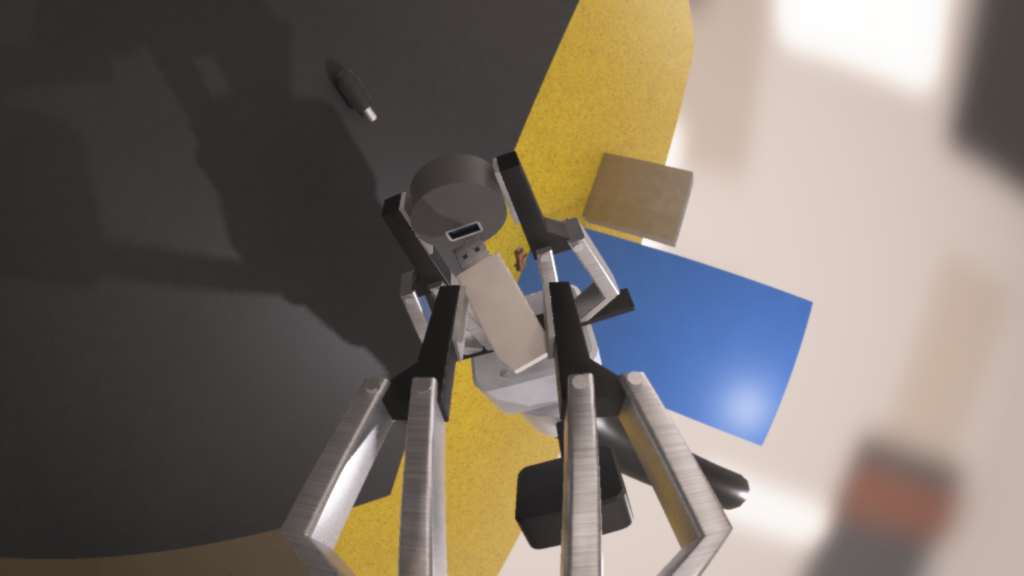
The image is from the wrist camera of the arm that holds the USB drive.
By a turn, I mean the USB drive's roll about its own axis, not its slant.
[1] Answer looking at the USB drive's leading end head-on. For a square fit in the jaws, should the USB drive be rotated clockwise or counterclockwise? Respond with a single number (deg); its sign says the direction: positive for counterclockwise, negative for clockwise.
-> 11
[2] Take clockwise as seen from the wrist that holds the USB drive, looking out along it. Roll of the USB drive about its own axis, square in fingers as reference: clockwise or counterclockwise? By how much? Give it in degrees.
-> 11° counterclockwise
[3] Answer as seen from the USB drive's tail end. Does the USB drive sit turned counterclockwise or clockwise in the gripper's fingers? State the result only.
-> counterclockwise
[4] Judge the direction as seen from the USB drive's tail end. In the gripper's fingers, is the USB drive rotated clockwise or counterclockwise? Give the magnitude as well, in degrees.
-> 11° counterclockwise
